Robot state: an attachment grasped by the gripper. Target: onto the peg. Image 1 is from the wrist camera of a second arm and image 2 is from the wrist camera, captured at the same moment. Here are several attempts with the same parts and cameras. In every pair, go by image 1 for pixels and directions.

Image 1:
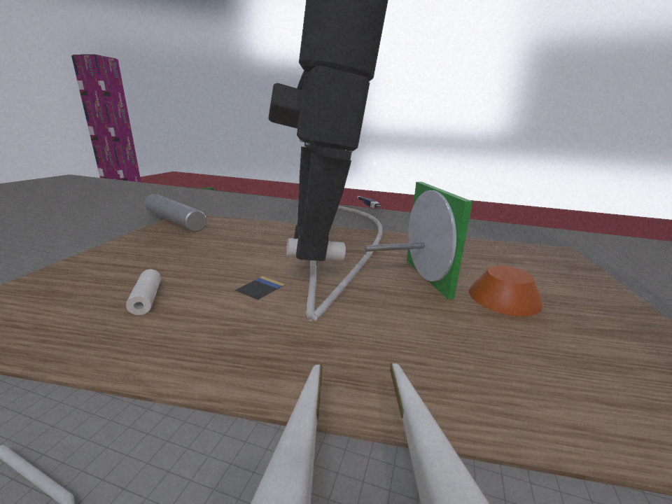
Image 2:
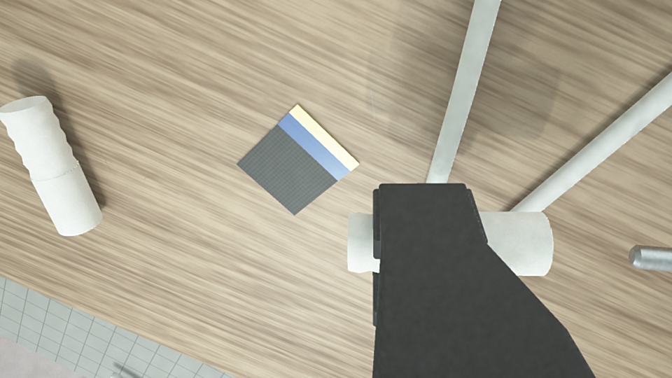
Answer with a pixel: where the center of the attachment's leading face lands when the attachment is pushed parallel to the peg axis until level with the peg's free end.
(364, 250)

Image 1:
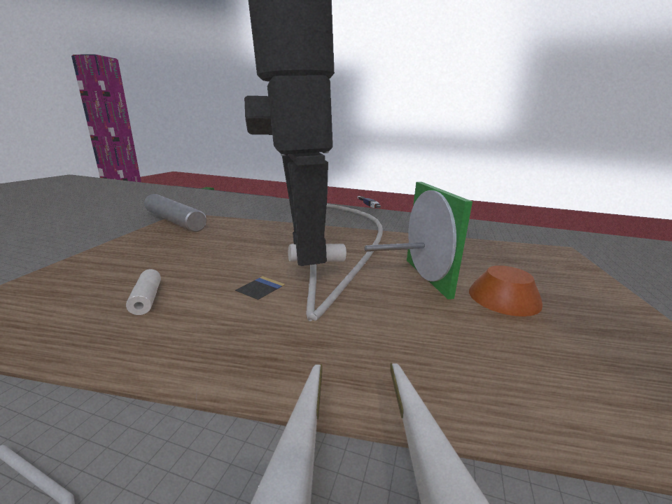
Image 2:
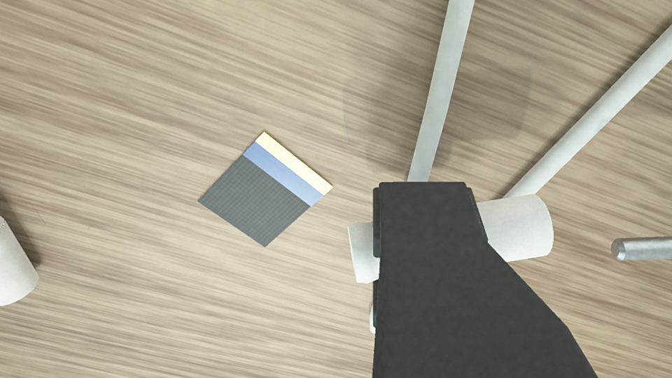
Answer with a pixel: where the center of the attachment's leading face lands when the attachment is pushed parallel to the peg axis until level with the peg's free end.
(362, 251)

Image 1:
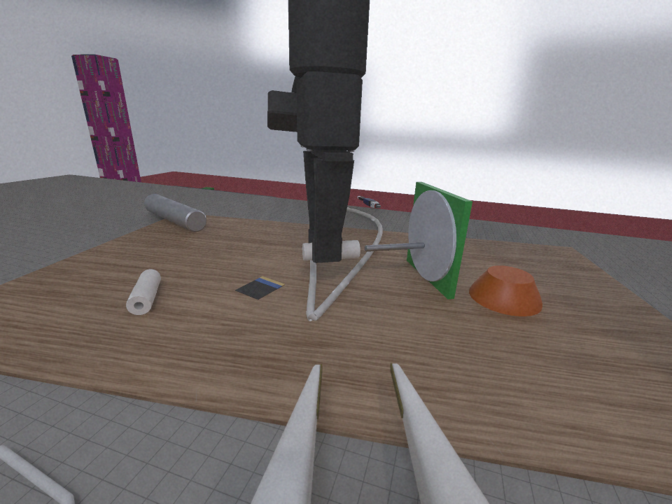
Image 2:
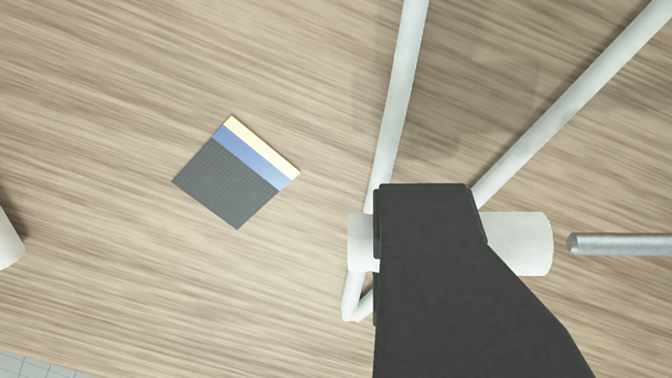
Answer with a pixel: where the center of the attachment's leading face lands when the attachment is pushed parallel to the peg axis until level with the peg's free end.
(364, 248)

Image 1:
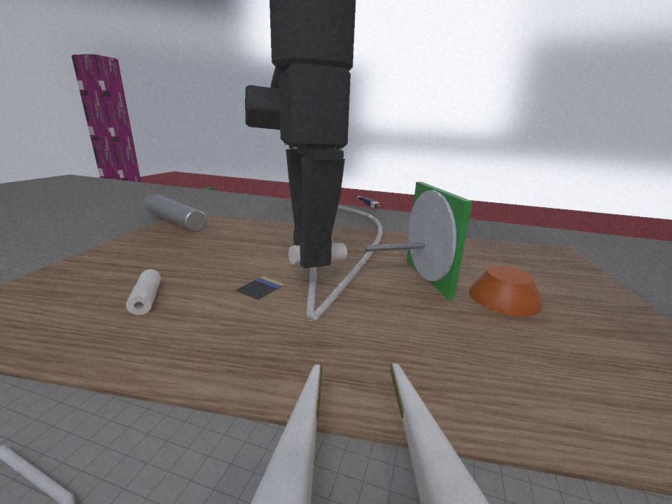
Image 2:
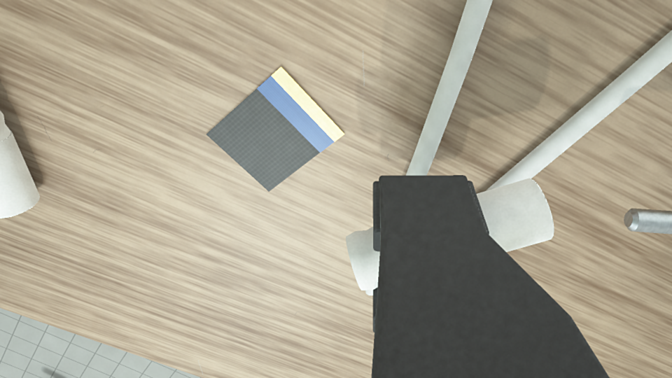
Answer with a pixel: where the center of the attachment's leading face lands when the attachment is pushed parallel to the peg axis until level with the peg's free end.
(364, 250)

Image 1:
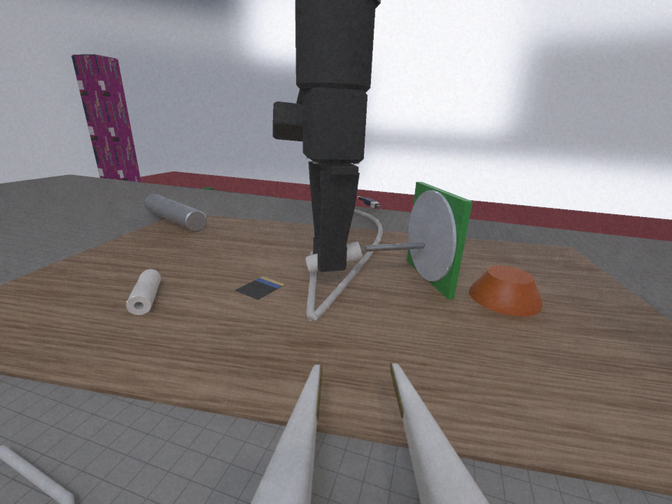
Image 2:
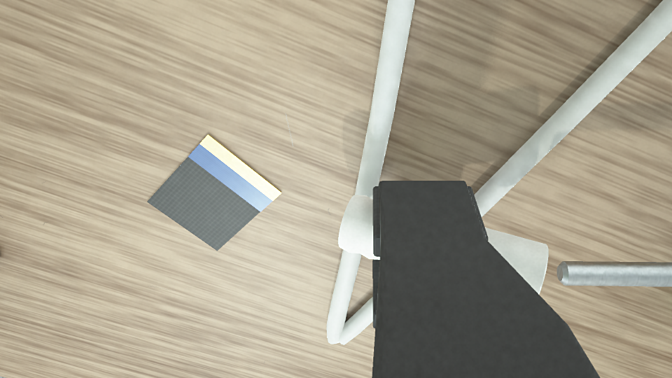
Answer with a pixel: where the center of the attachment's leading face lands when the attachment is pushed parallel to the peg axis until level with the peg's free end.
(365, 249)

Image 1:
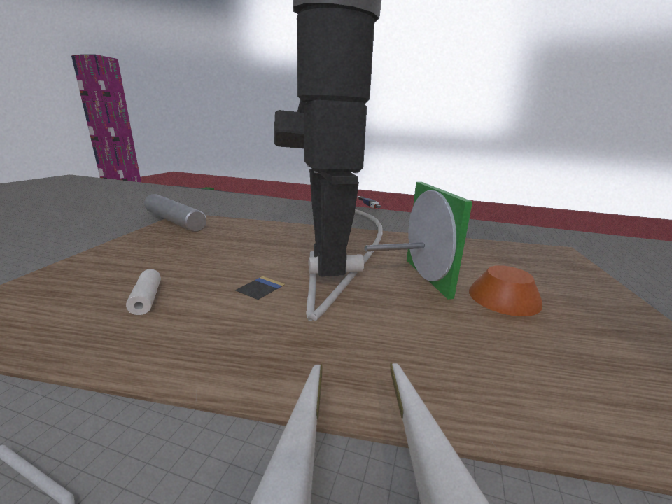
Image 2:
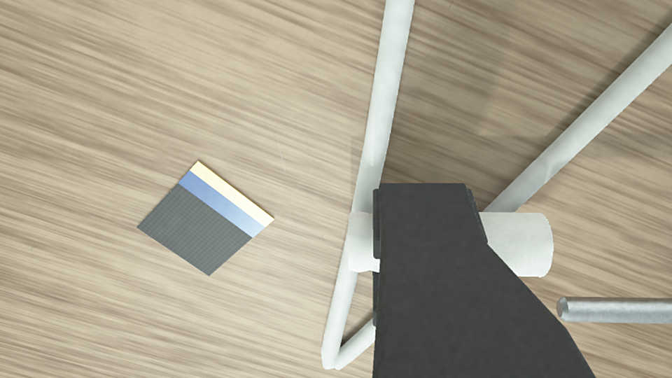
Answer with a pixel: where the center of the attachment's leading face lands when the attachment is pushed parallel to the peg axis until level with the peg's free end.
(362, 263)
